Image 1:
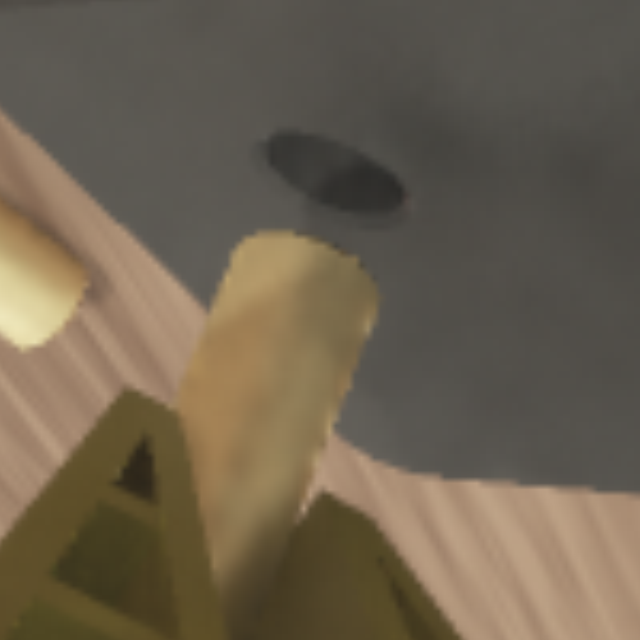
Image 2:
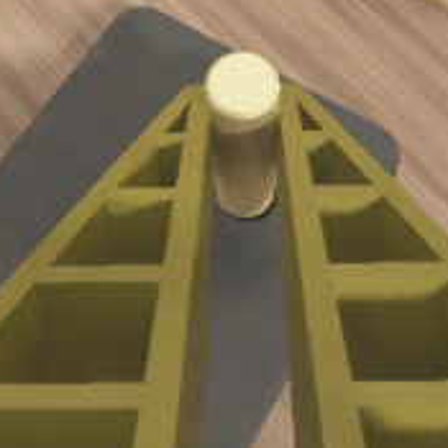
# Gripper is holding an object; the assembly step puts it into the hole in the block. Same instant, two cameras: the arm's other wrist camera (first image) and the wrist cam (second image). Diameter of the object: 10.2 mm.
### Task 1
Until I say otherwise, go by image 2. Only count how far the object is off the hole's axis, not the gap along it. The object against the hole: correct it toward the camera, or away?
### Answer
away

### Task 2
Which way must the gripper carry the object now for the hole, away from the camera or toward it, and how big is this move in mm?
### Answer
Away from the camera, 2.9 mm.

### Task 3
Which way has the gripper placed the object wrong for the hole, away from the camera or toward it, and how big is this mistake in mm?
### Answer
Toward the camera, 2.9 mm.

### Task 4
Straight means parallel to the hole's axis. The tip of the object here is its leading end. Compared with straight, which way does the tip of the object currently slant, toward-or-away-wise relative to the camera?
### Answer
Away from the camera

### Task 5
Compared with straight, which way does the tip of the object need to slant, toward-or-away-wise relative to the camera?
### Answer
Toward the camera
